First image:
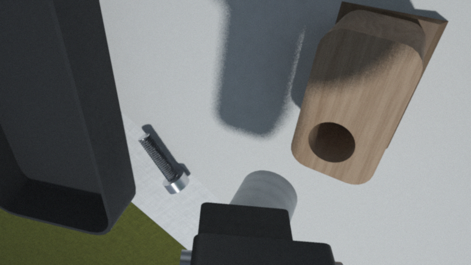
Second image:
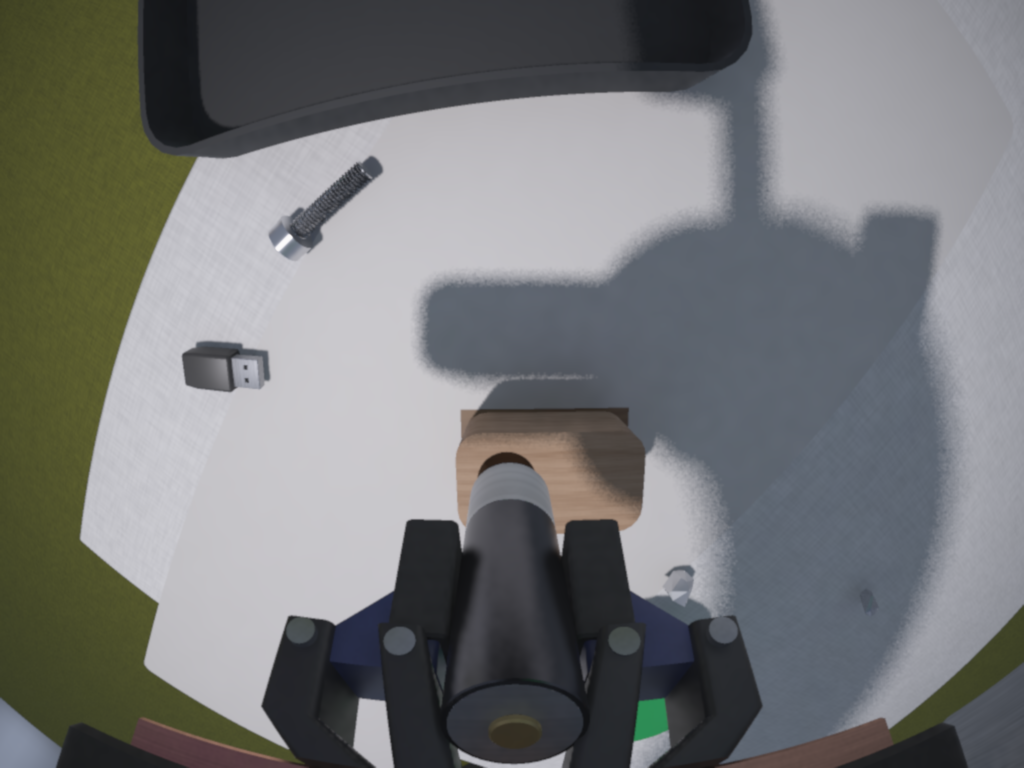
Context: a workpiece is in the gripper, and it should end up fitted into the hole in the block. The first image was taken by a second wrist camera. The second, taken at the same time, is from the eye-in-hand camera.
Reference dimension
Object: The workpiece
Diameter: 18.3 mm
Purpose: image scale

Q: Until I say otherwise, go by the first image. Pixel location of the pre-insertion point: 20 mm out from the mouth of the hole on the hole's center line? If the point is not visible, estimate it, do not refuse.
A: [317, 170]
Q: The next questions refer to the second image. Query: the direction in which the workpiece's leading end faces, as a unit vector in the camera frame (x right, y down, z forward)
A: [-0.01, -0.23, 0.97]
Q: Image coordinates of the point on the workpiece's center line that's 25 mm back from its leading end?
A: [511, 557]
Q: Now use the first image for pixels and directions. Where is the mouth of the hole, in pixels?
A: [331, 142]
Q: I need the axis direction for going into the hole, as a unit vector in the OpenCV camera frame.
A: [0.46, -0.47, 0.75]
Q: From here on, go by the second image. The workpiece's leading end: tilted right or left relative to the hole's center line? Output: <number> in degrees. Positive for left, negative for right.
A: 1
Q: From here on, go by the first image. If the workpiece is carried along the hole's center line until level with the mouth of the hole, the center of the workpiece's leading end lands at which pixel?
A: [308, 131]
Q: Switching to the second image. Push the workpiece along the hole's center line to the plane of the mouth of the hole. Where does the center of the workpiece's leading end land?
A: [510, 449]
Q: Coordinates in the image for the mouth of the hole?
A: [506, 480]
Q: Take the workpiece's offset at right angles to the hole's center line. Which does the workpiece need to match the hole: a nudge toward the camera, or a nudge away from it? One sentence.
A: It needs a nudge away from the camera.
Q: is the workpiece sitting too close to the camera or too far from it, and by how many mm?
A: too close to the camera, 10.0 mm
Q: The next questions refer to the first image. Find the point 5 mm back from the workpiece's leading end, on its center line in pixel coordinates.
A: [264, 203]
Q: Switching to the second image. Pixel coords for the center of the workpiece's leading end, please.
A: [509, 498]
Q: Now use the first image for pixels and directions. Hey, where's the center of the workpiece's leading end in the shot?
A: [269, 193]
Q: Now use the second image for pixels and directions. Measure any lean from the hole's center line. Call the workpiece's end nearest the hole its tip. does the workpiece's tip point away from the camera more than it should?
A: no
